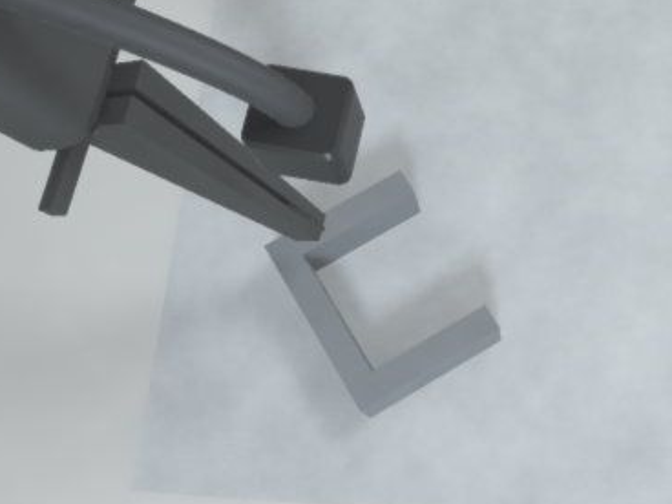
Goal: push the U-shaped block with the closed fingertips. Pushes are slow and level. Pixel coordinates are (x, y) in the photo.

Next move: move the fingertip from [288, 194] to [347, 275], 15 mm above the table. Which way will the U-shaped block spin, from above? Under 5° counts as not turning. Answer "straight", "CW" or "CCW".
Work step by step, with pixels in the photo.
In the photo, it goes mostly down.
The center of mass is at [368, 304].
The push's line passes through the center of mass.
Pushing down, through the center of mass, slides it with almost no turn.
Answer: straight
